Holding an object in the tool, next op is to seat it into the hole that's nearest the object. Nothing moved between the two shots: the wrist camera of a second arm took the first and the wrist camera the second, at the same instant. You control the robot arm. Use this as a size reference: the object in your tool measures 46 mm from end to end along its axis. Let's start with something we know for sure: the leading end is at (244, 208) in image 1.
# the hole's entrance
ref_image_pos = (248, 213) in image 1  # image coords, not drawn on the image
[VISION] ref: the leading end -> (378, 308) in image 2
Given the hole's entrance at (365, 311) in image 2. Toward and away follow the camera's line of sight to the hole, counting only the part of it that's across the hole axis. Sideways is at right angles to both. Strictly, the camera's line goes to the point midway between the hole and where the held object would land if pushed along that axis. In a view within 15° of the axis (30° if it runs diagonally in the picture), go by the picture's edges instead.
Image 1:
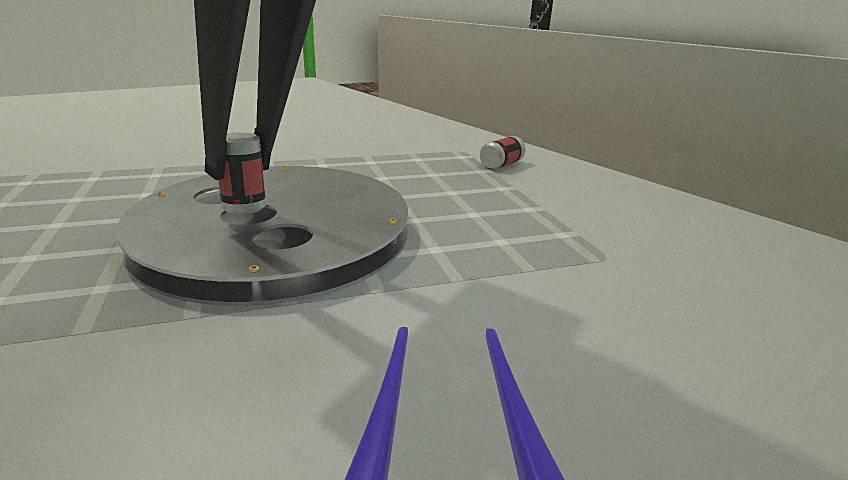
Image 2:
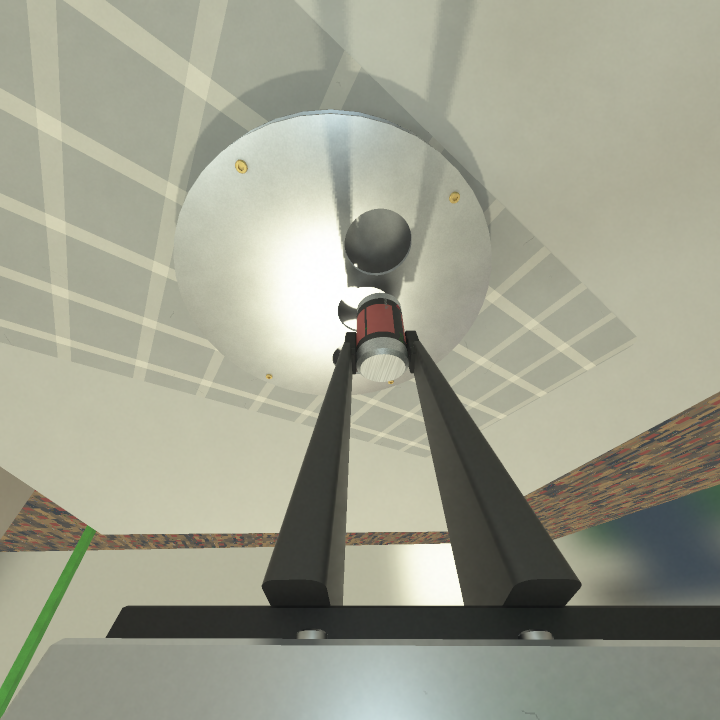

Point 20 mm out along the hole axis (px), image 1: (245, 184)
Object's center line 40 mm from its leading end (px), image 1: (237, 144)
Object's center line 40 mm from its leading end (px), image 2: (382, 360)
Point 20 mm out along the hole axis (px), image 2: (368, 332)
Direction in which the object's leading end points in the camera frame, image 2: [0.00, -0.77, 0.64]
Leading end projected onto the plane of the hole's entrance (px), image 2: (377, 301)
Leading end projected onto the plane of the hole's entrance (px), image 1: (246, 220)

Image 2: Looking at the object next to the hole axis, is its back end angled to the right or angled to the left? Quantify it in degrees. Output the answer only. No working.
Left, 4.2°

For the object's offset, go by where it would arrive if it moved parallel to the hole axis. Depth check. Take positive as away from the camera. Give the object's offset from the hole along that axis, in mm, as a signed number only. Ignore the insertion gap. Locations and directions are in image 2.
-6

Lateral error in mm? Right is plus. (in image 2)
8 mm

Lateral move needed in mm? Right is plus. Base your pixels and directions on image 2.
-8 mm

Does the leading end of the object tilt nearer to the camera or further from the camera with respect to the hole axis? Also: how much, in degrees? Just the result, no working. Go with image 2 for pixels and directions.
Nearer, 3.2°

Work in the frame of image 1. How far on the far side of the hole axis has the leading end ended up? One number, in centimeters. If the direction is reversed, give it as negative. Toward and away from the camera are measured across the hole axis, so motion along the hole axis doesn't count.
-1.0

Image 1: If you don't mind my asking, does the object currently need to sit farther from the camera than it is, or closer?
farther
